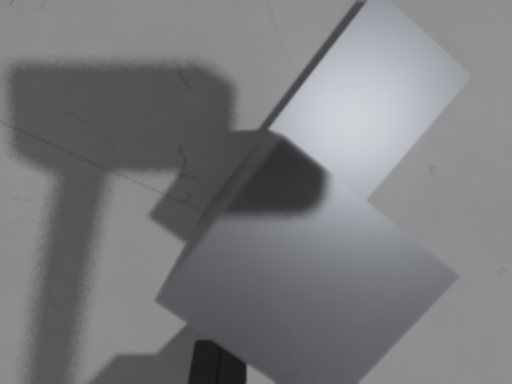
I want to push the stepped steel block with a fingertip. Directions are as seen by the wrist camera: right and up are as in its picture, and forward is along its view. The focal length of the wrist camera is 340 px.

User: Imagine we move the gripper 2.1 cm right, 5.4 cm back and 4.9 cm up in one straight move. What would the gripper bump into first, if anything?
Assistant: The stepped steel block

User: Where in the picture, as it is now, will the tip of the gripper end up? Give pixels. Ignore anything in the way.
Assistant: (322, 204)

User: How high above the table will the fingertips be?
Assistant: 5.4 cm

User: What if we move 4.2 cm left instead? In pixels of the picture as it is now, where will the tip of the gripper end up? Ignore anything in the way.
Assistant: (87, 353)

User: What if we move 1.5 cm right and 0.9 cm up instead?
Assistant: (268, 324)

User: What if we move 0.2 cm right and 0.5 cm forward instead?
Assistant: (229, 347)

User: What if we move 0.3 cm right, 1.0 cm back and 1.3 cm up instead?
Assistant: (228, 326)
